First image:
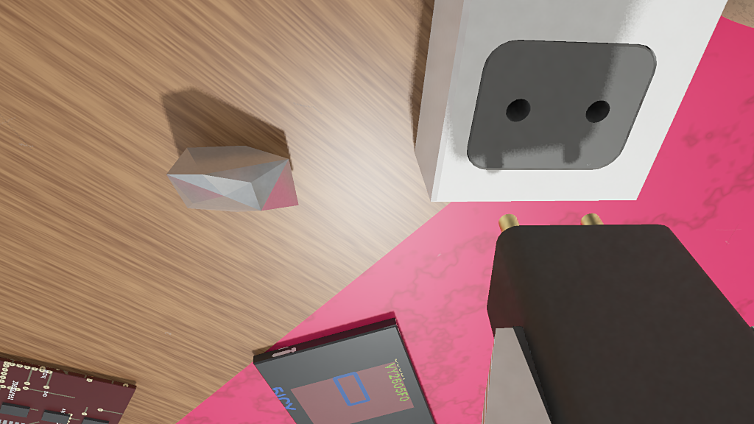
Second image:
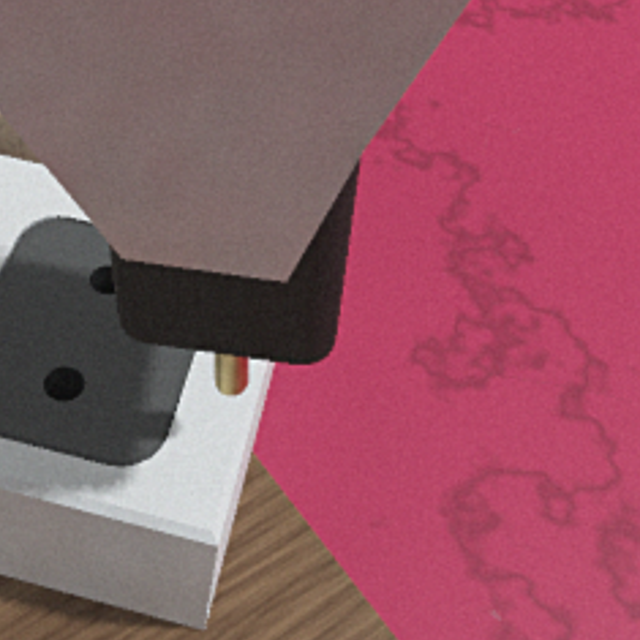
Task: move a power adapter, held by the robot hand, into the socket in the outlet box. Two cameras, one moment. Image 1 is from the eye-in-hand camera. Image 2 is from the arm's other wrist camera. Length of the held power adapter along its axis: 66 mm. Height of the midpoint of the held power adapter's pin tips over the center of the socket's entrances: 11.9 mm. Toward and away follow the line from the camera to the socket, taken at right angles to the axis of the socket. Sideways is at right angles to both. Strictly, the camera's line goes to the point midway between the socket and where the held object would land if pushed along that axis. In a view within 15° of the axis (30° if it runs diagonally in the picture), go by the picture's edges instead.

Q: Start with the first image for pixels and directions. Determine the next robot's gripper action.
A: Swing the power adapter's tail end 2.6 degrees right and 6.9 degrees away from the camera, pivoting on its tip. Twist it 4.4 degrees clockwise, as seen from its tail end. Move the power adapter 15.6 mm right and 15.5 mm towards the camera. Then guide it straight in.
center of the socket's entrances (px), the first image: [558, 111]
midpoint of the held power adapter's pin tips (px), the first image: [548, 220]
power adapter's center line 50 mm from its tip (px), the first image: [639, 405]
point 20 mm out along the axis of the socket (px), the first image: [598, 157]
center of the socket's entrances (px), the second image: [87, 329]
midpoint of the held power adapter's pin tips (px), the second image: [243, 319]
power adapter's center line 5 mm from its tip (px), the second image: [243, 298]
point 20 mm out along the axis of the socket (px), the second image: [87, 235]
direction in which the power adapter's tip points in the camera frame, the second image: [-0.02, 0.67, 0.74]
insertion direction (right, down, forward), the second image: [-0.11, 0.74, 0.67]
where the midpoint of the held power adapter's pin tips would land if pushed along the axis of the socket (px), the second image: [235, 372]
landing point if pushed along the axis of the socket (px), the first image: [530, 191]
